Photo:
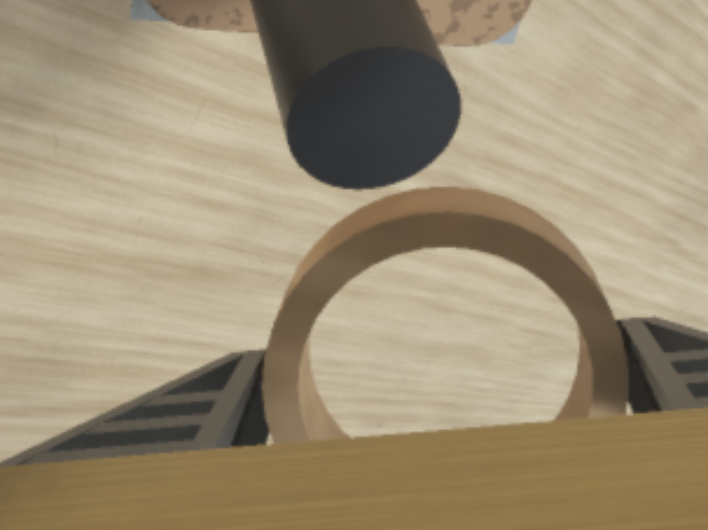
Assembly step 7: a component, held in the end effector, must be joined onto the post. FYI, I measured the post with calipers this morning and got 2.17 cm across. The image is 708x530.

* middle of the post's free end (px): (375, 121)
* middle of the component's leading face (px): (444, 348)
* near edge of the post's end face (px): (351, 53)
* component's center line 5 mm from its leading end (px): (444, 368)
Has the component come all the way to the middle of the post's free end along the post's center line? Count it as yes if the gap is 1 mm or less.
no
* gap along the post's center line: 31.0 mm
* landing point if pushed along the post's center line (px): (377, 160)
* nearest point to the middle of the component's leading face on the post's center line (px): (443, 308)
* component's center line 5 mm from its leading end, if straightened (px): (457, 386)
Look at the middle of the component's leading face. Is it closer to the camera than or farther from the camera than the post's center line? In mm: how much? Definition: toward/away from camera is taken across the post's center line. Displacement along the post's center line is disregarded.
farther, 6.0 mm
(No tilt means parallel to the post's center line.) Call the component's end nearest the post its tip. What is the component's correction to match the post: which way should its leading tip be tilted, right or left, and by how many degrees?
Left, 6.4 degrees
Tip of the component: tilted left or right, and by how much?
Right by 6.4°
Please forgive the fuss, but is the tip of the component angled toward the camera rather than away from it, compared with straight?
No
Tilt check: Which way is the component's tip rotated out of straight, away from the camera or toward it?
The tip is rotated 30.8° away from the camera.
